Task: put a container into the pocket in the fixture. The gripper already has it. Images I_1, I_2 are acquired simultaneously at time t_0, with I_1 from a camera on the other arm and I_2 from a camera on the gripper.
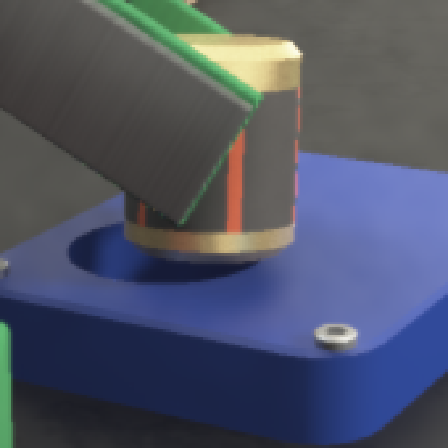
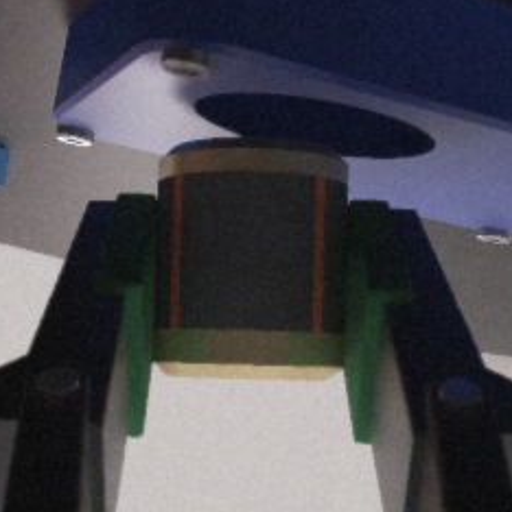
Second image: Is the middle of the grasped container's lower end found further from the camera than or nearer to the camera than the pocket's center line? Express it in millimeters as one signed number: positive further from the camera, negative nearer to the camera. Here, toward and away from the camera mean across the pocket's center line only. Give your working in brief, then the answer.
The second image: leading end at [253, 152], pocket at [313, 128]
The first image: leading end at [208, 248], pocket at [166, 249]
Let g be the gap along the axis, d the offset away from the second image's camera, and s the offset to the right in the second image
s ≈ -8.0 mm
In the second image it looks 5.1 mm out along the axis: 0.98 g + 0.22 d + 0.01 s = 5.1
In the first image it looks 7.2 mm across the axis (right is positive): 0.98 d + 0.18 s = 7.2
Solving: g = 3.3 mm, d = 8.8 mm
So: 8.8

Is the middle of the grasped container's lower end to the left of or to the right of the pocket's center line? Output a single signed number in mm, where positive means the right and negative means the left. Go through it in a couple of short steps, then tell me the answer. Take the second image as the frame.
Leading end at [253, 152], pocket at [313, 128]
Gap along the axis ≈ 3.3 mm
Pushed straight in, it lands at [257, 131]
Its miss has a component of 54.3 px to the left
Scale that way ≈ 6.78 px/mm
Offset = 54.3 / 6.78 = 8.0 mm
So: -8.0

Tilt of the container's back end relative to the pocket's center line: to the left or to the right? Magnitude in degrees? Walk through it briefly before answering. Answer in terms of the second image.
Leading end at [253, 152]
30 mm back along its center line: [248, 349]
If it were straight, that would be at [219, 346]
The difference has a component of 29.4 px to the right
At about 6.64 px/mm, that's 29.4 / 6.64 = 4.4 mm
Its back end leans asin(4.4 / 30) = 8° that way, so its leading end points to the left
So: 8 deg right
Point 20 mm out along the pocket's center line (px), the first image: [164, 136]
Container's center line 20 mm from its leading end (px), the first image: [211, 128]
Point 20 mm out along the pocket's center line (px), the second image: [289, 264]
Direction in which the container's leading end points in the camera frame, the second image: [0.03, -1.00, 0.03]
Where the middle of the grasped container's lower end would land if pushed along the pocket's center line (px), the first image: [209, 266]
